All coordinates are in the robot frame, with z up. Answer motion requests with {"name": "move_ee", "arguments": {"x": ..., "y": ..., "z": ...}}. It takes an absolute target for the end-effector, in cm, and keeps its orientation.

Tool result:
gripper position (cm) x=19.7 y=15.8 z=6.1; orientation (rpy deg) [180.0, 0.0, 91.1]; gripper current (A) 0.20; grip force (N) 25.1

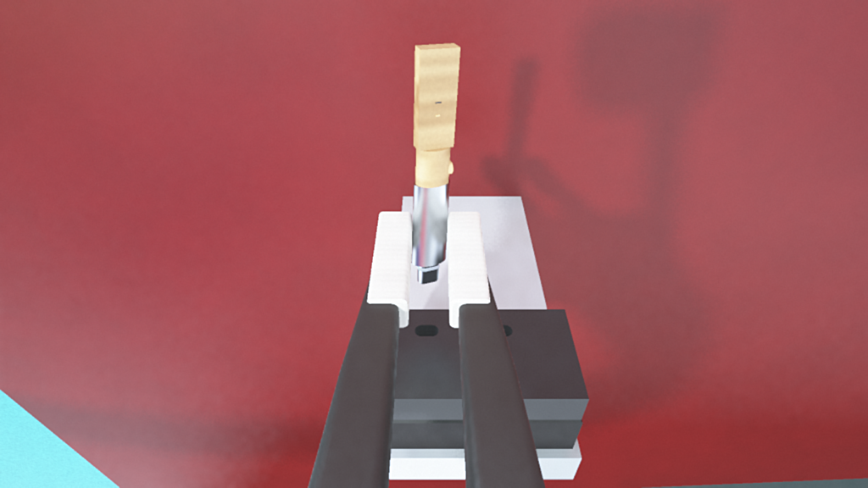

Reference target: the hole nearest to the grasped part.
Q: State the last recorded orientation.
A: [180.0, 0.0, 91.1]
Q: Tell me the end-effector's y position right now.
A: 15.8 cm
